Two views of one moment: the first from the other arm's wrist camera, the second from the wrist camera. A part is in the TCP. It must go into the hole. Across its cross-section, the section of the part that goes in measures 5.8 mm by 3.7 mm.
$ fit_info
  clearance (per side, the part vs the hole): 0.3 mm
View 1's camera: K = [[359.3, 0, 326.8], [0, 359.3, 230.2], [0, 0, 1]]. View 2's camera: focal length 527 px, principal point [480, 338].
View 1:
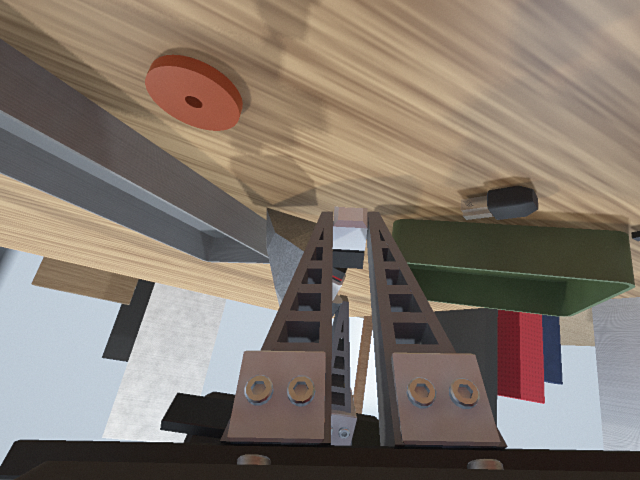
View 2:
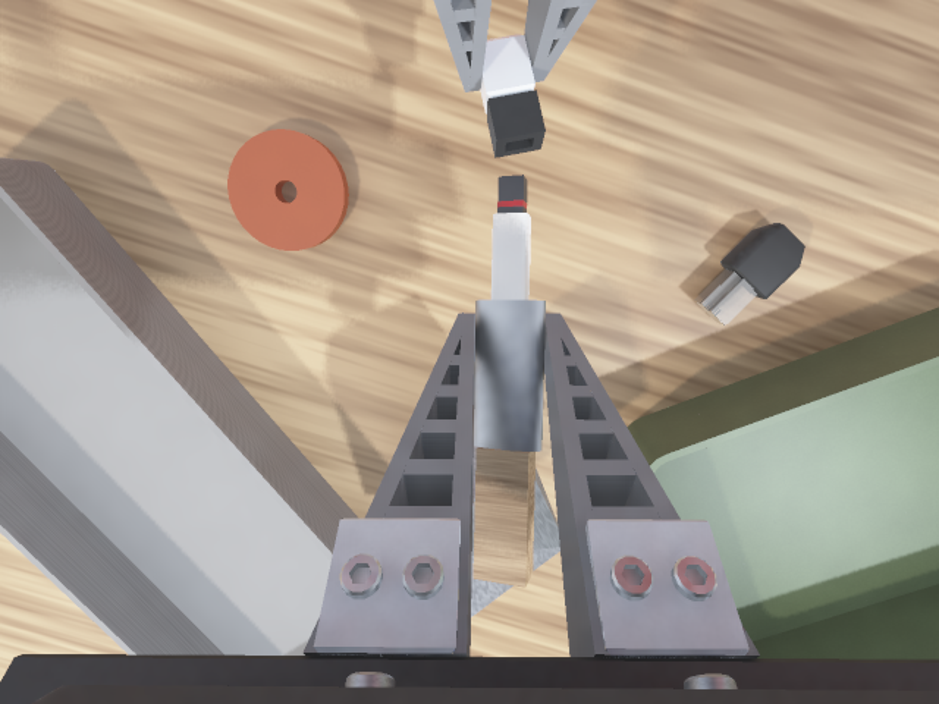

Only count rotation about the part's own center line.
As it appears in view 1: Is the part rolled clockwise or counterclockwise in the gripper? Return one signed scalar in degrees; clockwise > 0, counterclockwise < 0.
17
